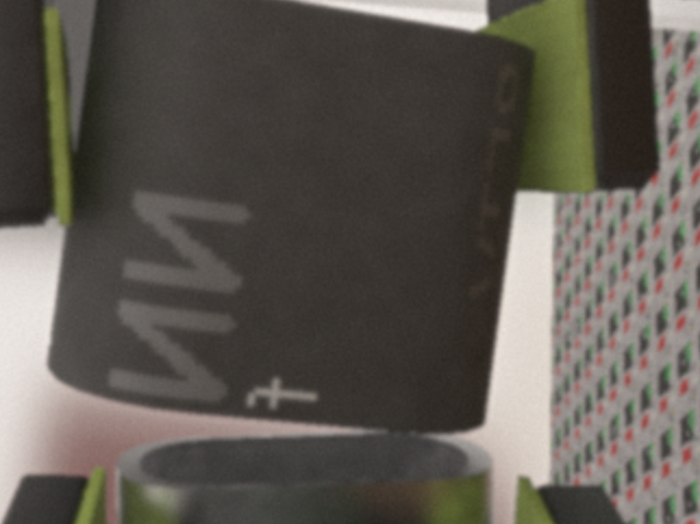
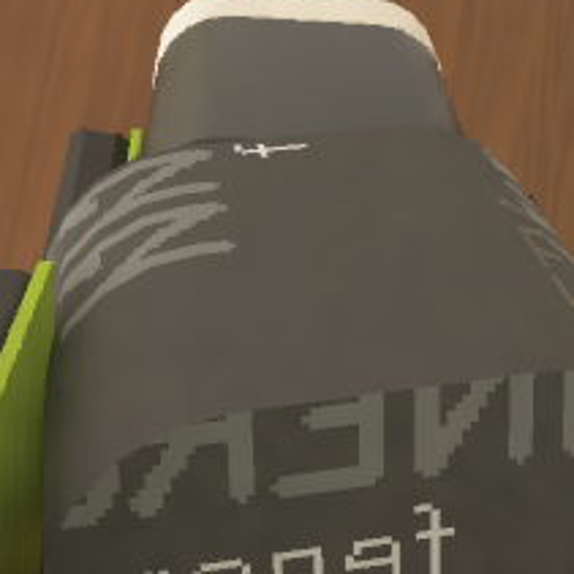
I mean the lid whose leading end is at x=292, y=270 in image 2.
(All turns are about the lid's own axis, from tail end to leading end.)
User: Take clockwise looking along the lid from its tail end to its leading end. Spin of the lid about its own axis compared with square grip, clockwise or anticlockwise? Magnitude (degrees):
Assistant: 4° anticlockwise
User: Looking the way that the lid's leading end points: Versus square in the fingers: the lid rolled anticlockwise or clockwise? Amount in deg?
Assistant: 4° anticlockwise
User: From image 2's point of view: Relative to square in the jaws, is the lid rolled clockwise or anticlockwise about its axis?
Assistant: Anticlockwise
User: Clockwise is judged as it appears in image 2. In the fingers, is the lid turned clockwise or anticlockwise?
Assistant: Anticlockwise
